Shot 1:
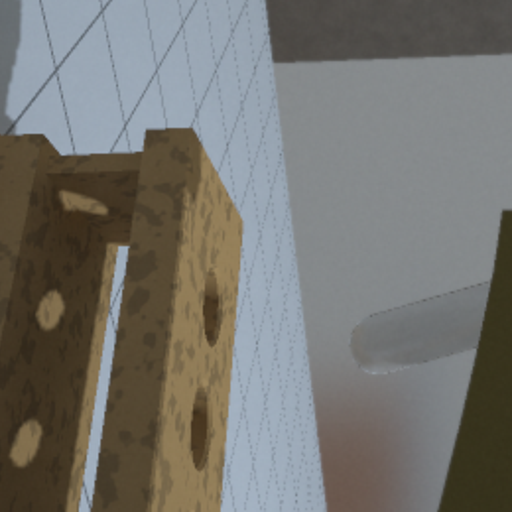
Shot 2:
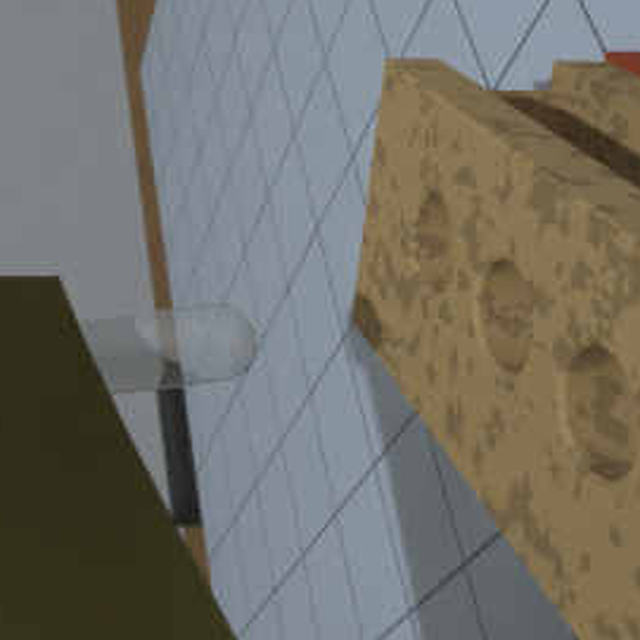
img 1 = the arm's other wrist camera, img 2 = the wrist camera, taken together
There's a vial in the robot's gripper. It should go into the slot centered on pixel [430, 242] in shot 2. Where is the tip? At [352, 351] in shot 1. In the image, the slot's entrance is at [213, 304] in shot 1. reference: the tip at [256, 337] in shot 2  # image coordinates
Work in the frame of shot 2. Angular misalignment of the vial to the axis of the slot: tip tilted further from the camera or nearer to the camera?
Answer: Nearer
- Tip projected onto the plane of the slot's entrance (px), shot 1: [195, 359]
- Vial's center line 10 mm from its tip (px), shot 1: [416, 332]

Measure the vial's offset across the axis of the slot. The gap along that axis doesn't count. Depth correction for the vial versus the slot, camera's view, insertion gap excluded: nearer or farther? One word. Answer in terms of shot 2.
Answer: farther

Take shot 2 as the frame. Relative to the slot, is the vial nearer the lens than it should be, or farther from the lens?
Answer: Nearer

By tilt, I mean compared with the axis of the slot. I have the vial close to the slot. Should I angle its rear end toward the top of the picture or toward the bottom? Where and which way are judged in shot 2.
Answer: Top
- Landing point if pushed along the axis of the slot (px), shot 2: [458, 341]
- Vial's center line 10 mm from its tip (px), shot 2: [167, 348]
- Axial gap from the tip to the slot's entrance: 22.7 mm
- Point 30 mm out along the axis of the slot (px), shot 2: [178, 238]
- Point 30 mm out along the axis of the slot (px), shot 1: [403, 295]

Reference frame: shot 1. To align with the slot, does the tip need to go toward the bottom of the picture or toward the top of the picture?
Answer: Up
